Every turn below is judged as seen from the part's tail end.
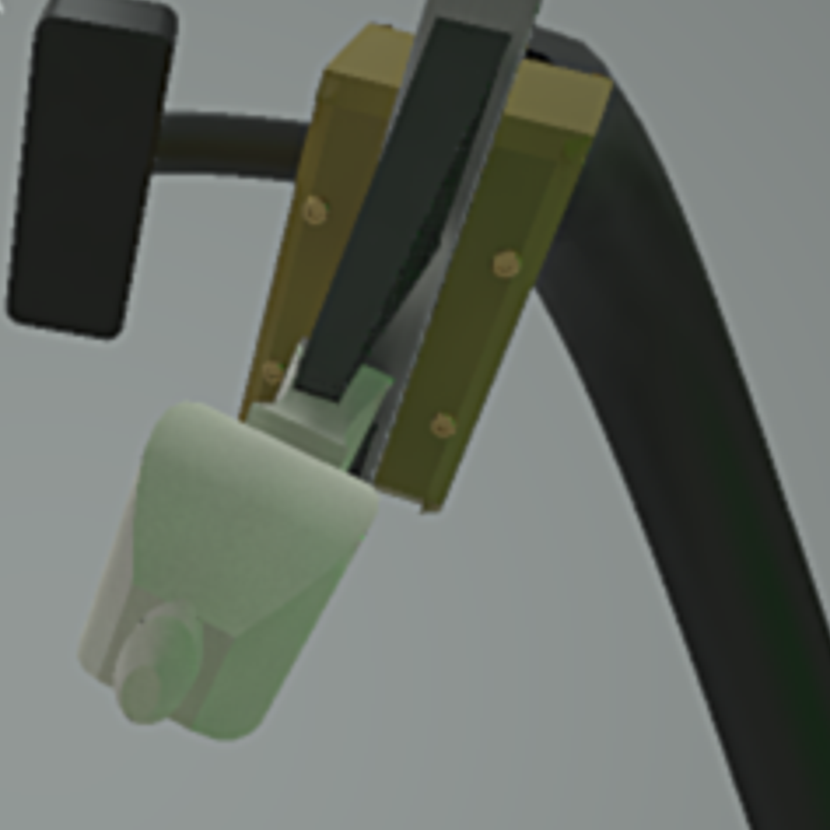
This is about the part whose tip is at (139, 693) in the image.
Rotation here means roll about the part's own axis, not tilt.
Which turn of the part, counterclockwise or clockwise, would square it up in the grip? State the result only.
clockwise

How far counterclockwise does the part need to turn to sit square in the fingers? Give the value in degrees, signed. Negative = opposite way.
-7.6
